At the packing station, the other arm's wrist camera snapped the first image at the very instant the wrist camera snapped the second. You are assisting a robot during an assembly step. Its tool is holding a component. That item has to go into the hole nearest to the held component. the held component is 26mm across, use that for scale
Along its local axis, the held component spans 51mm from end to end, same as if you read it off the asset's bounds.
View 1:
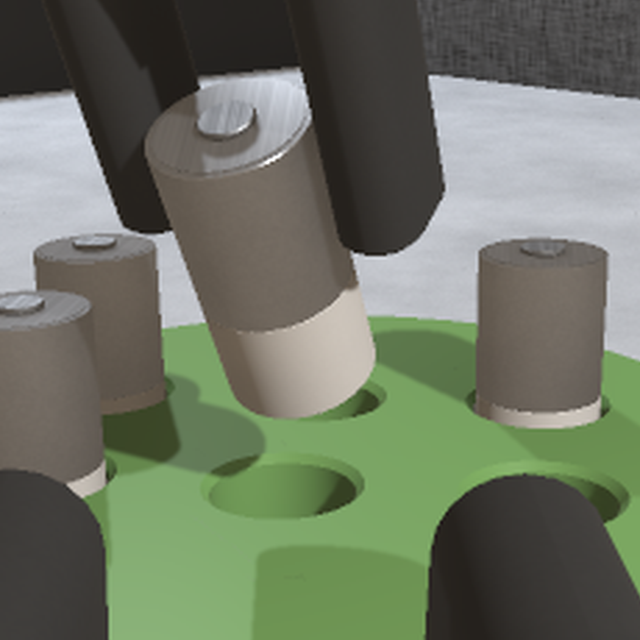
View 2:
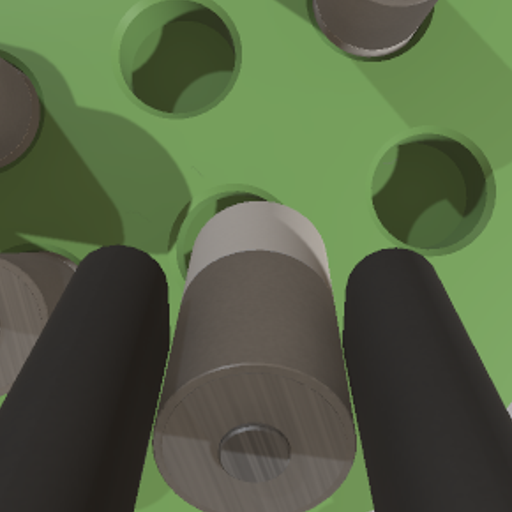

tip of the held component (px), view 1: (302, 366)
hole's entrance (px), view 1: (282, 484)
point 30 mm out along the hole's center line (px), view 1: (277, 326)
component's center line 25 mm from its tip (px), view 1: (268, 255)
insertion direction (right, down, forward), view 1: [0.02, 0.94, 0.34]
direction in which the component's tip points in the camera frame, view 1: [0.22, 0.70, 0.68]
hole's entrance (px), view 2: (234, 249)
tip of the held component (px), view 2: (259, 262)
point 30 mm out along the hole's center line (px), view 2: (228, 251)
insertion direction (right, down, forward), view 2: [-0.02, 0.06, 1.00]
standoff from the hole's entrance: 24.1 mm
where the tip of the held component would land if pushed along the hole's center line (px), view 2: (259, 259)
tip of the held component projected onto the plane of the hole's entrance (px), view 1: (305, 493)
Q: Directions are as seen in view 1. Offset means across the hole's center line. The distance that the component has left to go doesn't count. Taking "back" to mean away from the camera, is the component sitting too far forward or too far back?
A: too far forward
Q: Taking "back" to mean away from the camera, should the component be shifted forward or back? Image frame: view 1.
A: back
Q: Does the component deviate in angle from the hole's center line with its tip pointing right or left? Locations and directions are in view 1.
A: right
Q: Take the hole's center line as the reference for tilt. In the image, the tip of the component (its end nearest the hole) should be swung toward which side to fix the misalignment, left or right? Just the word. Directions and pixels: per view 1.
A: left
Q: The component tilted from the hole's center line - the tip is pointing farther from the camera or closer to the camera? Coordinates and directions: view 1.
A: farther
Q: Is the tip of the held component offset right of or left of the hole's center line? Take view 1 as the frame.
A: right
